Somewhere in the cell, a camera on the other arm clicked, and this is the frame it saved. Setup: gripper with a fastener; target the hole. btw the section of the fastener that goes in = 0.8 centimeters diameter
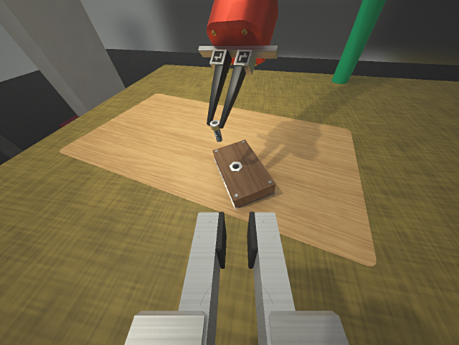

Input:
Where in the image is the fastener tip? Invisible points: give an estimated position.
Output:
(219,140)
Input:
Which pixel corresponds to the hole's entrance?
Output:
(235,166)
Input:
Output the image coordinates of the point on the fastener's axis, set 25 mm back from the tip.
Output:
(215,123)
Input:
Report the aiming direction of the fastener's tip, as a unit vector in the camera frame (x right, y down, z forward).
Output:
[0.11, 0.62, 0.78]
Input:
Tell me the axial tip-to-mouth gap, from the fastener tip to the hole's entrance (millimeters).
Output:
45 mm
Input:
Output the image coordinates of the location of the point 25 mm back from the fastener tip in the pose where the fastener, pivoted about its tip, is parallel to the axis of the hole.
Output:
(215,123)
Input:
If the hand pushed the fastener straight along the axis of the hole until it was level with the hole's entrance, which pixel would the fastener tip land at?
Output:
(225,164)
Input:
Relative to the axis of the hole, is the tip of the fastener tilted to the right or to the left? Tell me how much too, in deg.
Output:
right, 1.5°
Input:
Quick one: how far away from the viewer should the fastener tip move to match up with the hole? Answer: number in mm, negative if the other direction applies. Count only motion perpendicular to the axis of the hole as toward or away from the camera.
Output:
-8
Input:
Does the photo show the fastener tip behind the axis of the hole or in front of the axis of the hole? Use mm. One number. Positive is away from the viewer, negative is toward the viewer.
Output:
8
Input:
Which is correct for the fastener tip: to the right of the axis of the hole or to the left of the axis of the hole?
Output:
left
